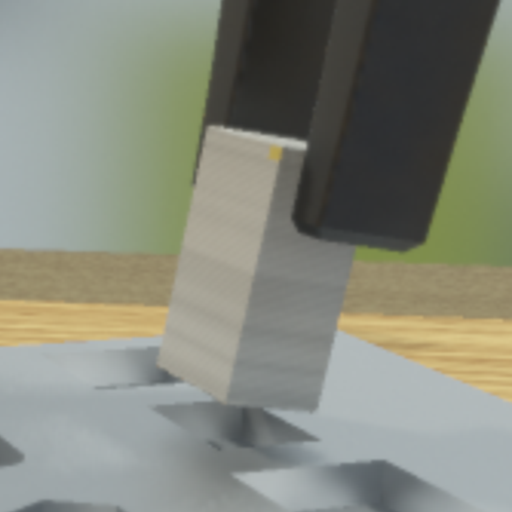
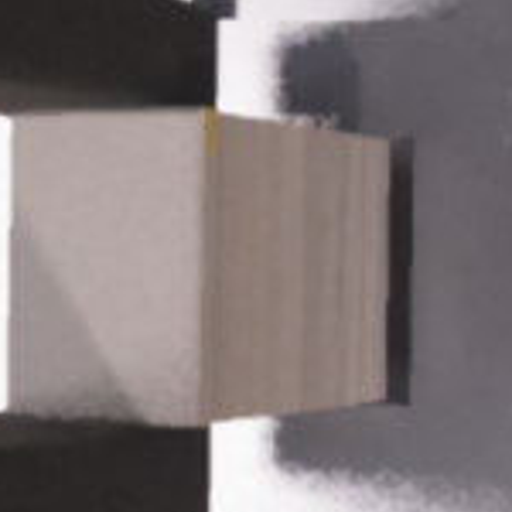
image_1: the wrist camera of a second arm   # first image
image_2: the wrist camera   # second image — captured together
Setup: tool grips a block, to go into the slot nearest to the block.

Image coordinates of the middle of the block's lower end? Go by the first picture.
(234, 390)
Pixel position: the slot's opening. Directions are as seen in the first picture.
(231, 422)
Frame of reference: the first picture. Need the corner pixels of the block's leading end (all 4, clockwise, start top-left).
(156, 367), (242, 376), (316, 414), (224, 404)
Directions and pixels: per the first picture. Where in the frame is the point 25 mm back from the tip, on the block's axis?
(284, 168)
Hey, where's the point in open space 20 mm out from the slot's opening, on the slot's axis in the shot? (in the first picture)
(244, 247)
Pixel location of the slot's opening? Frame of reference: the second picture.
(317, 269)
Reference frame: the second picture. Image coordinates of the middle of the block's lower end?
(305, 268)
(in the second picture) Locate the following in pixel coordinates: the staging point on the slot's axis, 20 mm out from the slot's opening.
(241, 268)
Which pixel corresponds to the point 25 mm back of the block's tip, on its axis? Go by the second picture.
(125, 265)
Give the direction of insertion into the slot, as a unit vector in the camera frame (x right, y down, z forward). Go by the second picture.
[0.19, 0.02, 0.98]
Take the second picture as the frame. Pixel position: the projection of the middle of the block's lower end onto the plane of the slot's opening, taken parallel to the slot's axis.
(318, 269)
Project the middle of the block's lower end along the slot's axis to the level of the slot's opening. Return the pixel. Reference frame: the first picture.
(231, 422)
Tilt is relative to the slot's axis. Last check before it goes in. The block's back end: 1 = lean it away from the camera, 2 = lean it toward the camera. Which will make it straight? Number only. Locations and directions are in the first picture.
2
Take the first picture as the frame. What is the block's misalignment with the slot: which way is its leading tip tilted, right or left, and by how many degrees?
Left, 8 degrees
